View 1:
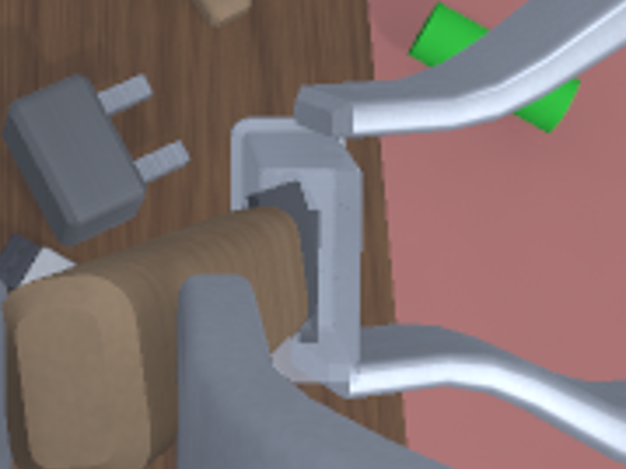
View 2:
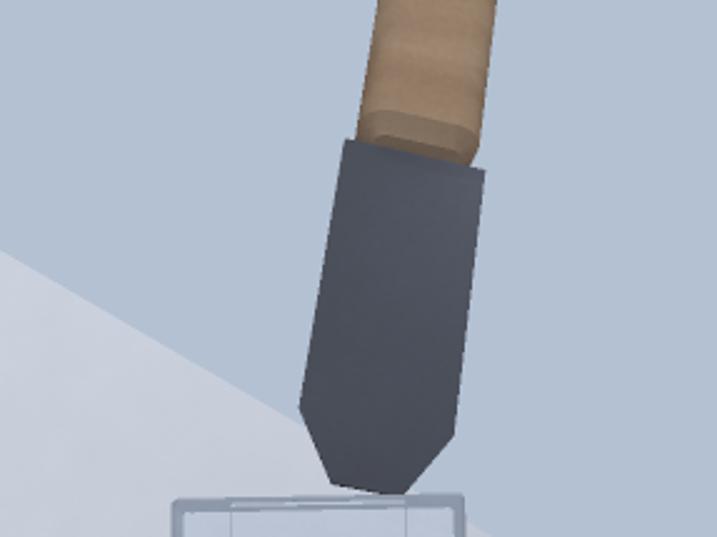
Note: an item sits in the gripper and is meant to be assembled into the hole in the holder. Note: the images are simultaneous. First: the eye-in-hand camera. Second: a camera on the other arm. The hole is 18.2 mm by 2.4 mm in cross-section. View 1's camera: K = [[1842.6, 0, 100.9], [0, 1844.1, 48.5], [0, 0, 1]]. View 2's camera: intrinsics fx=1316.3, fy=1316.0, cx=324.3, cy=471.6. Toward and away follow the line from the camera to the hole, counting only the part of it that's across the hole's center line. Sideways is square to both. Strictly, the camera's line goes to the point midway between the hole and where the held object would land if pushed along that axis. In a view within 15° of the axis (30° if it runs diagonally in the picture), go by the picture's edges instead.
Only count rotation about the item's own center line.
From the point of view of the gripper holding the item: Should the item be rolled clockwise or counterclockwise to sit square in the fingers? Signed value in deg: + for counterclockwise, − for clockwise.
-7
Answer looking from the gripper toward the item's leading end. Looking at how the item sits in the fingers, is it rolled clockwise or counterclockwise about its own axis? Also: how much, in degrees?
Counterclockwise, 7 degrees
